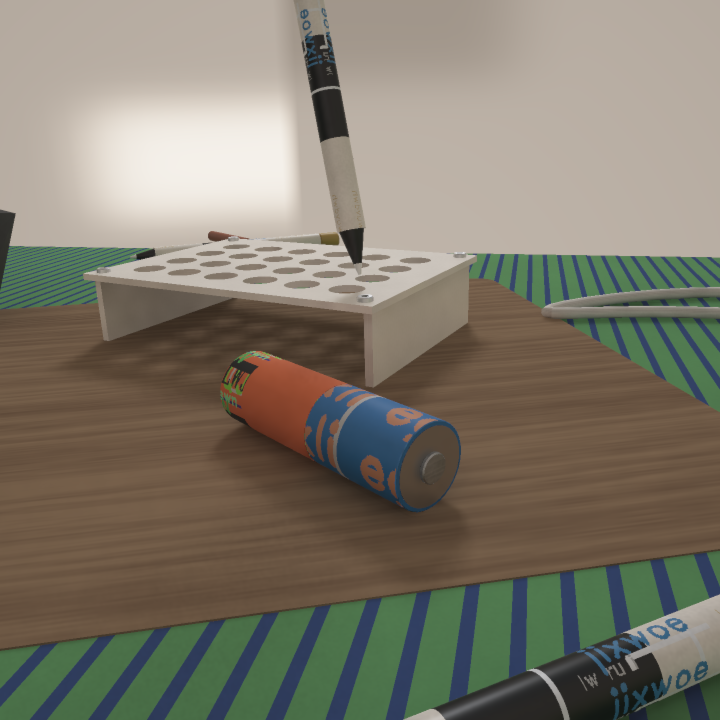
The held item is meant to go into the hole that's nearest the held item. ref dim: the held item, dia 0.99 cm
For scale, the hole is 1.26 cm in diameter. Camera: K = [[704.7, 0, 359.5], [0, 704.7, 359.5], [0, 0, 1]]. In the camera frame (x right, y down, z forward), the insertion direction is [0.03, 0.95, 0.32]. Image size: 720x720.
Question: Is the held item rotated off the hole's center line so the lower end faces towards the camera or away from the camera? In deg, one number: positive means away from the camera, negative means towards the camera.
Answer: -13.7

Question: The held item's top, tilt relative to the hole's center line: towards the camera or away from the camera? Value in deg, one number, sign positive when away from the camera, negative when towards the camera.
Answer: +13.7

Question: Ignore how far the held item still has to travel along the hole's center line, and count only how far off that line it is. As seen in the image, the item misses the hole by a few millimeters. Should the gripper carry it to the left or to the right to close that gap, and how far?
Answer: To the left, 4.5 mm

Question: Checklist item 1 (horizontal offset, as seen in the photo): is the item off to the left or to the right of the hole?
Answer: Right

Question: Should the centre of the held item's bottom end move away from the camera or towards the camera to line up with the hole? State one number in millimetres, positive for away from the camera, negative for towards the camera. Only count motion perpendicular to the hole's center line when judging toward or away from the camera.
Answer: -1.5
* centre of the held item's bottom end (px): [359, 274]
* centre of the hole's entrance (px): [346, 289]
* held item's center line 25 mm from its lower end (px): [346, 200]
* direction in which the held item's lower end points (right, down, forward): [0.18, 0.98, 0.09]
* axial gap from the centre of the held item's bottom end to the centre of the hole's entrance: 4.5 mm
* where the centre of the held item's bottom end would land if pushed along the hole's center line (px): [360, 287]
